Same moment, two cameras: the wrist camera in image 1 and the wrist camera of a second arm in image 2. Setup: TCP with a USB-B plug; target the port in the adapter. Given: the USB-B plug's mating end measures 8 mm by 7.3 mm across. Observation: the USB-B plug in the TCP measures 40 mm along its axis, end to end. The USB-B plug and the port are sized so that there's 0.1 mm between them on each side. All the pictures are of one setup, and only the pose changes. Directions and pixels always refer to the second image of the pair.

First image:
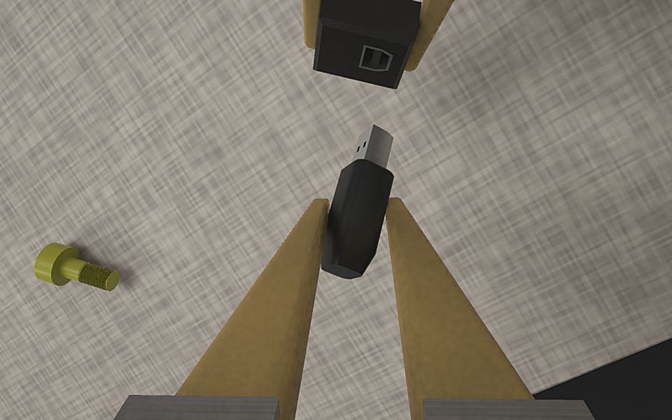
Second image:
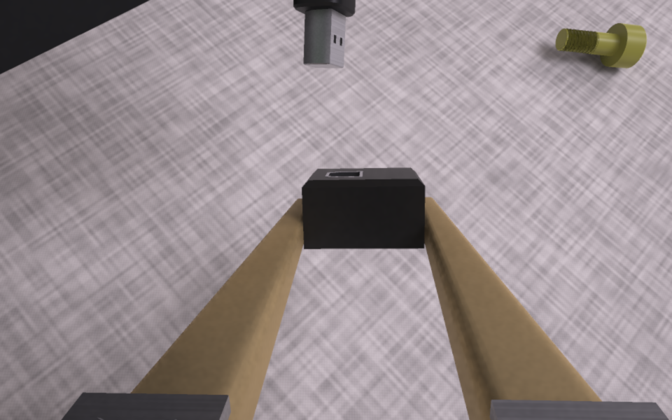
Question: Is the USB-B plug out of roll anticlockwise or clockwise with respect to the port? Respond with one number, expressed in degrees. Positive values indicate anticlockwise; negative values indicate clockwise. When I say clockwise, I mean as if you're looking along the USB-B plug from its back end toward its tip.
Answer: -20

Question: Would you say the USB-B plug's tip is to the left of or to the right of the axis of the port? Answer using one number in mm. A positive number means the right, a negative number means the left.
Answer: -4.6
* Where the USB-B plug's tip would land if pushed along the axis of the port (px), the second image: (325, 174)

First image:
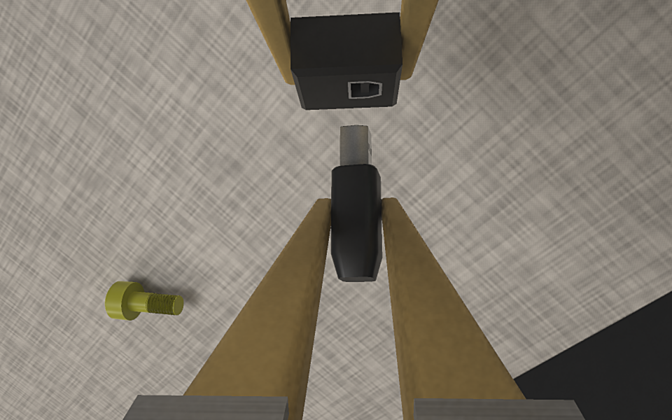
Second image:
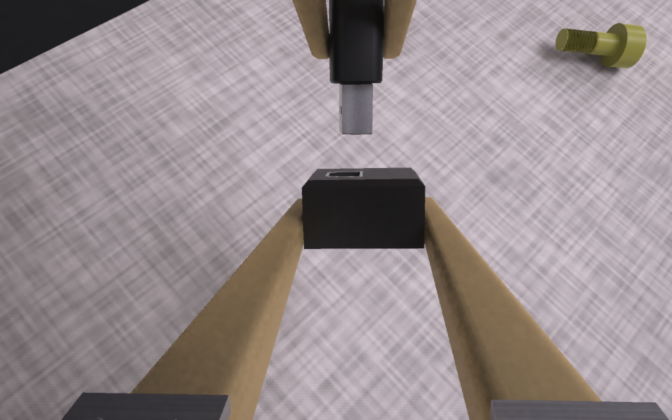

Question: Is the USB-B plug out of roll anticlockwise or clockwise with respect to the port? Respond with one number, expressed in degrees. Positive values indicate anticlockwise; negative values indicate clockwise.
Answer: +10

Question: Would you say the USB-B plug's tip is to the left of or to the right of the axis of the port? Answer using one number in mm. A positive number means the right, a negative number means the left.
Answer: +2.8
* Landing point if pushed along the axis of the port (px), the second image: (355, 171)
